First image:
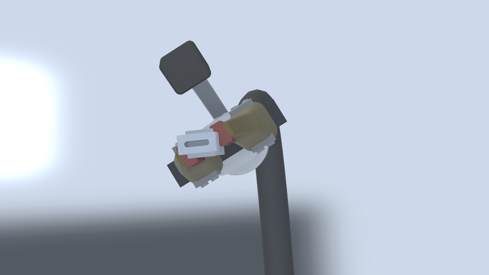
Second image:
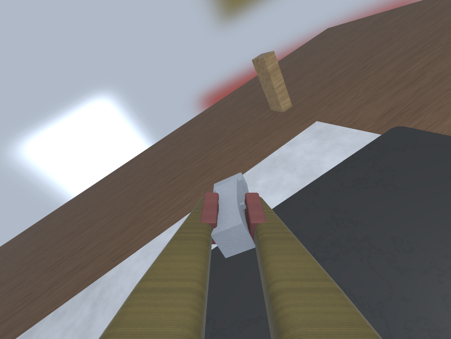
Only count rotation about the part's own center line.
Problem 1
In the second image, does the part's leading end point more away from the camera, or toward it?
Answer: away

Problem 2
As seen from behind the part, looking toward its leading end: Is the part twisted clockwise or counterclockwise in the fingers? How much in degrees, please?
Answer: 25.9 deg counterclockwise
